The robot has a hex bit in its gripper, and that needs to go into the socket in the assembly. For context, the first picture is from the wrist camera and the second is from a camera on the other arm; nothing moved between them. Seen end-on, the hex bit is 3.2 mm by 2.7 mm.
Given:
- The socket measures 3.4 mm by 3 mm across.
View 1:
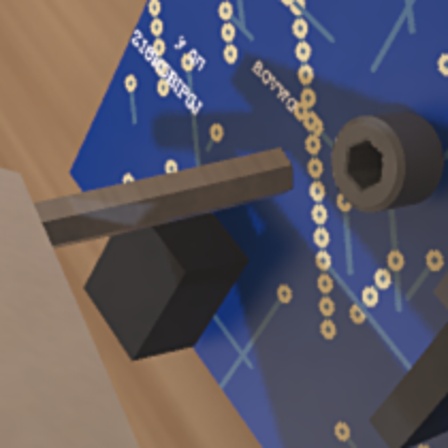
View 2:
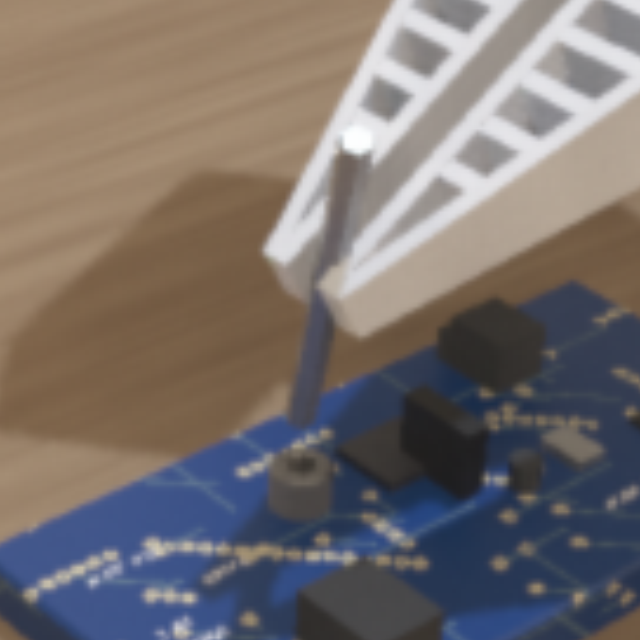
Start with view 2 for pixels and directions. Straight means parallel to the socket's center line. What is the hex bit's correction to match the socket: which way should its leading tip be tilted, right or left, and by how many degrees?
Right, 5 degrees
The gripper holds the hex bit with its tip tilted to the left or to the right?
The tip is tilted to the left.
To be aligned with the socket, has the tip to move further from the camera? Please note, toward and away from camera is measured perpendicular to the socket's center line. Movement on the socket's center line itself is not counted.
Yes
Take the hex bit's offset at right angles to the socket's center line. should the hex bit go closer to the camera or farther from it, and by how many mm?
farther from the camera, 1 mm
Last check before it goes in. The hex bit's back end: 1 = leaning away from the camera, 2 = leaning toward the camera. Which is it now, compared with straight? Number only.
2
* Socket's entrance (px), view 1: (363, 164)
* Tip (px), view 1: (284, 170)
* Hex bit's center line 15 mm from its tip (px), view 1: (62, 222)
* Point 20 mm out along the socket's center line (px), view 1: (133, 195)
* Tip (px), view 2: (299, 417)
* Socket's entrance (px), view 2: (301, 463)
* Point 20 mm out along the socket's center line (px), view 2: (309, 291)
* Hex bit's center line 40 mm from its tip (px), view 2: (356, 145)
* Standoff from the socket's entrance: 6 mm
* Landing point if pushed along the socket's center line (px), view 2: (297, 470)
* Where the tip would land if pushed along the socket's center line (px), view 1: (348, 161)
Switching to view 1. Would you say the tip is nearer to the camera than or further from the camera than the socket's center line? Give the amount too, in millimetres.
Further, 1 mm
